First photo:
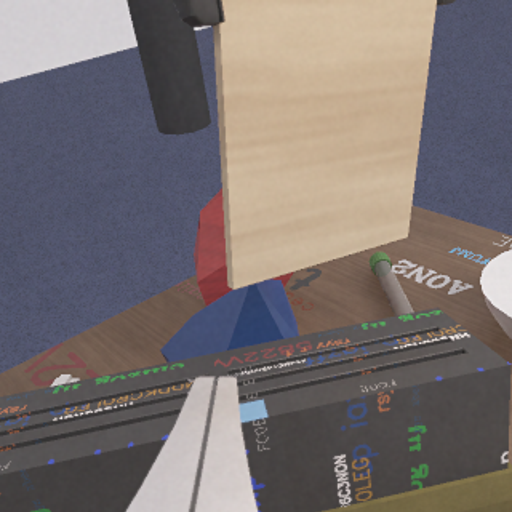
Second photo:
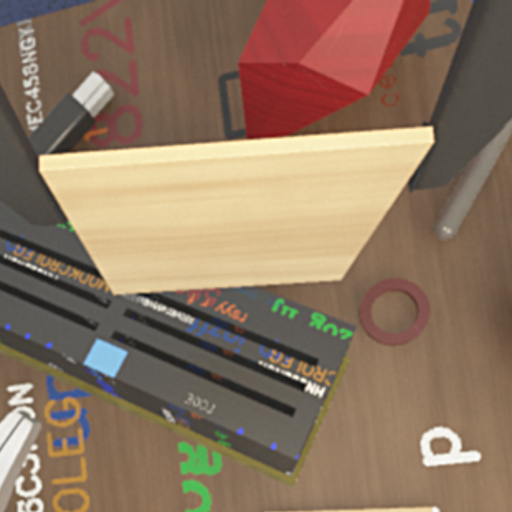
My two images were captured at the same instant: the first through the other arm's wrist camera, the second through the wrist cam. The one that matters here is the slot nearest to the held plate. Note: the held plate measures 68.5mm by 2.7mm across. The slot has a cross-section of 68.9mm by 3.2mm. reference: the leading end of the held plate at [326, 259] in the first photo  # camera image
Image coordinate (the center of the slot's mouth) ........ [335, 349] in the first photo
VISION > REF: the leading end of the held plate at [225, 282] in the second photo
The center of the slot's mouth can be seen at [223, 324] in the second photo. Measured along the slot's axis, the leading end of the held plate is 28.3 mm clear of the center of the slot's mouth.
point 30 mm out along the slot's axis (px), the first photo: [323, 256]
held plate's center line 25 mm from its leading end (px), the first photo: [330, 172]
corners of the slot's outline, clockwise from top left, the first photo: [227, 370], [437, 326], [440, 329], [228, 374]
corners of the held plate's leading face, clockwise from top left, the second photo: [114, 285], [339, 271], [339, 280], [114, 294]
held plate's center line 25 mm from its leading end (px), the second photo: [227, 255]
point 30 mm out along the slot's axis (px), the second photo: [218, 285]
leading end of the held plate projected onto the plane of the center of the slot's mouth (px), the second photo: [229, 319]
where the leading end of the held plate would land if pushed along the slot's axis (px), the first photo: [337, 346]
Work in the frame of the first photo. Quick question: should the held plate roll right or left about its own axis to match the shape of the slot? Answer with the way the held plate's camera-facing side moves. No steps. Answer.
left
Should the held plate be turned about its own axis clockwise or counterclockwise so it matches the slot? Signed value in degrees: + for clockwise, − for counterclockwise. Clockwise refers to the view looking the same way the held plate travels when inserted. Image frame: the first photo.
28.3
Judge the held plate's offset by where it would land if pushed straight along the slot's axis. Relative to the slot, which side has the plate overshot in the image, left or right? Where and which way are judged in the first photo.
Right
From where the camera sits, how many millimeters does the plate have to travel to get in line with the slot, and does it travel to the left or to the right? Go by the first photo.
0.8 mm, to the left
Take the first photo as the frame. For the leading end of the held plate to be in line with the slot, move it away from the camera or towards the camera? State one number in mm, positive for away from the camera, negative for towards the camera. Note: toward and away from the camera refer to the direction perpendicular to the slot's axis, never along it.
-2.6
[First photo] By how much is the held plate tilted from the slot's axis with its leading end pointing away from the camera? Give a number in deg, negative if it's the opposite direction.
5.9
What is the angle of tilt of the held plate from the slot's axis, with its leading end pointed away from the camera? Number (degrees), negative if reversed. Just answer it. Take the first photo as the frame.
5.9
